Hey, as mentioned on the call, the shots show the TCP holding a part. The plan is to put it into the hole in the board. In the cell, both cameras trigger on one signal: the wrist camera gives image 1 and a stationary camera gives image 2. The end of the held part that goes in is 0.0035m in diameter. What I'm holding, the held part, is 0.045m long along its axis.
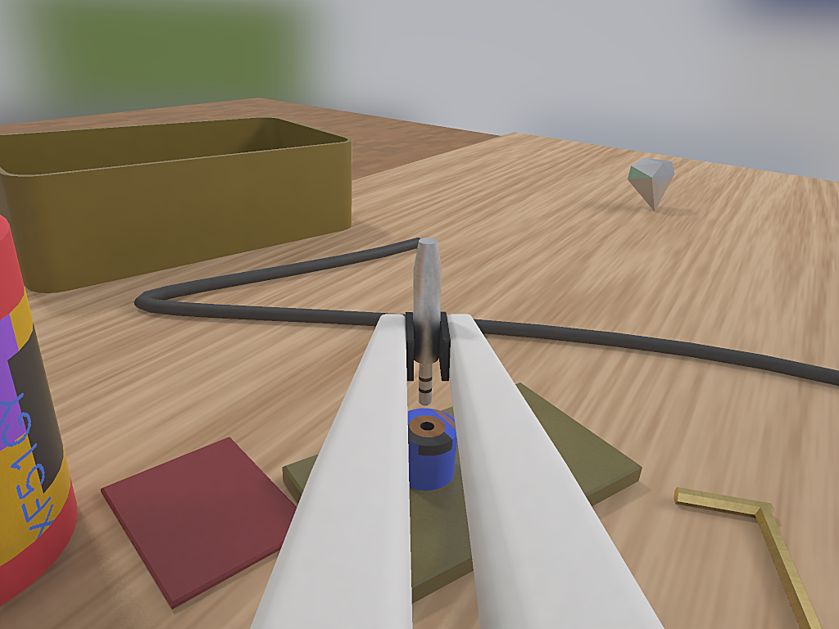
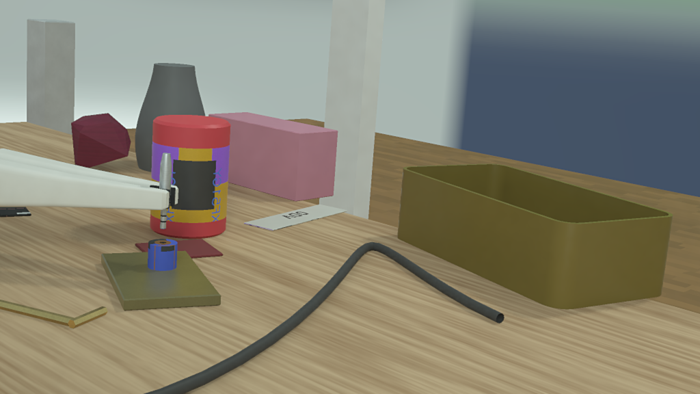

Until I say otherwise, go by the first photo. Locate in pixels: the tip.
(424, 403)
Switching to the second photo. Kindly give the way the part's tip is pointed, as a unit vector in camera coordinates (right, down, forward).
[-0.08, 0.98, 0.16]
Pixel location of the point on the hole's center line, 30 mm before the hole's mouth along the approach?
(164, 193)
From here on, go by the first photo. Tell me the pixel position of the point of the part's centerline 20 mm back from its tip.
(426, 336)
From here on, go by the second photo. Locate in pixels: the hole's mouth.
(162, 242)
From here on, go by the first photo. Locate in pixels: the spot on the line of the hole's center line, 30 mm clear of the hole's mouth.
(434, 328)
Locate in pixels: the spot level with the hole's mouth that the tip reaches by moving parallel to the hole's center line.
(423, 427)
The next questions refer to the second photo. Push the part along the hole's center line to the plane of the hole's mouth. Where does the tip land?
(162, 241)
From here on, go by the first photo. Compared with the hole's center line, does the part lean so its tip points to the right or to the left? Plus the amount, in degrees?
3° right
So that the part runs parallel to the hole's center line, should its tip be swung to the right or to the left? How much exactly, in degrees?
3° left
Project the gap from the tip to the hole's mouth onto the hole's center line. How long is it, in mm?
8.1 mm
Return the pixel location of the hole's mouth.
(427, 426)
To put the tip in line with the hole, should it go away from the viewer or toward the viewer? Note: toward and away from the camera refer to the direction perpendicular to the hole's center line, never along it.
away
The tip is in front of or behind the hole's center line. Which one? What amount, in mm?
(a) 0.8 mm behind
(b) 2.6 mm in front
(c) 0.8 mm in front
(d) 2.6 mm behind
c
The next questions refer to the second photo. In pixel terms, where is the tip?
(162, 228)
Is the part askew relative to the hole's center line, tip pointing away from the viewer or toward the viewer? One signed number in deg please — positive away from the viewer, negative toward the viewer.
-2
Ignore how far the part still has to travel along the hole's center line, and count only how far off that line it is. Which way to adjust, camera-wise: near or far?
Near.
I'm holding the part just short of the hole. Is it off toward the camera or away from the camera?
It's off away from the camera.
